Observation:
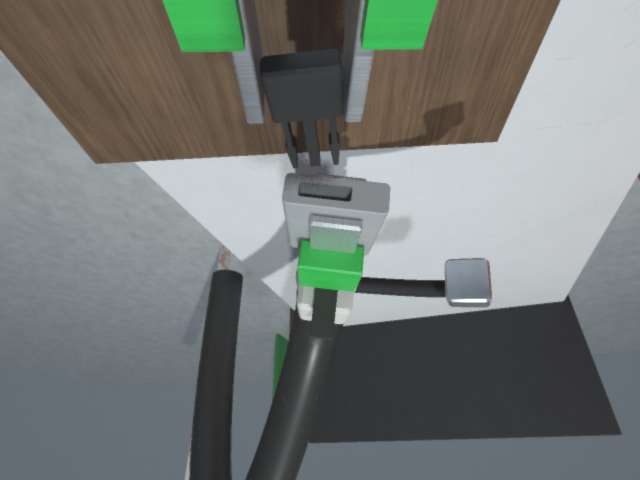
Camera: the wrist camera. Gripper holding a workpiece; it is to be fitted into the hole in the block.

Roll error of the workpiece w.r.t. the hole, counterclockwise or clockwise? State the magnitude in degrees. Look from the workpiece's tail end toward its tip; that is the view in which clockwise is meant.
9 degrees counterclockwise
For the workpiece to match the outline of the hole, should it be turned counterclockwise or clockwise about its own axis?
Clockwise
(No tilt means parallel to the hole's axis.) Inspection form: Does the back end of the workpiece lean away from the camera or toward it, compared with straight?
The back end leans 5° away from the camera.
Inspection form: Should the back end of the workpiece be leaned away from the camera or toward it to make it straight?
The back end should be leaned 5° toward the camera.
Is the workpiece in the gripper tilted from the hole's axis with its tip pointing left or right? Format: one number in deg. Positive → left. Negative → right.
-6
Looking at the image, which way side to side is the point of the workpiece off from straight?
Right
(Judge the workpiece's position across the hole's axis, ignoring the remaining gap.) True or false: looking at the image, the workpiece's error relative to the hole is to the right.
False
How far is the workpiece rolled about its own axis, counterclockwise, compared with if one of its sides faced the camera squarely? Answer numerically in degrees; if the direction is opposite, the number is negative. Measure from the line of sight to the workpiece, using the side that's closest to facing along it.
-5
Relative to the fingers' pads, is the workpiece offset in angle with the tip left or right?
Right
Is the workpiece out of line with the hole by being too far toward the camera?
No
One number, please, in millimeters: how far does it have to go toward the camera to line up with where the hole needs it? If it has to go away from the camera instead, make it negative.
+14.2 mm
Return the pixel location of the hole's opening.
[325, 191]
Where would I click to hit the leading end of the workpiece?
[315, 160]
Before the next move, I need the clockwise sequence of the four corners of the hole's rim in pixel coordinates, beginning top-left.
[299, 180], [352, 186], [351, 202], [297, 195]
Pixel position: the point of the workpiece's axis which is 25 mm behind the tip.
[309, 120]
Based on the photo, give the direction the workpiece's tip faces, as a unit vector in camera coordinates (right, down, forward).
[0.08, 0.42, 0.90]
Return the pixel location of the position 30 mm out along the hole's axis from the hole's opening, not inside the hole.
[328, 152]
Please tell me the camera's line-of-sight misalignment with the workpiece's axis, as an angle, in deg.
37
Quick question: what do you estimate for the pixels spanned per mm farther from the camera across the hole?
2.1
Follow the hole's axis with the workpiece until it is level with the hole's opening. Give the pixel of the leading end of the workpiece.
[315, 162]
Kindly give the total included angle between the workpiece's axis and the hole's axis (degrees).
8
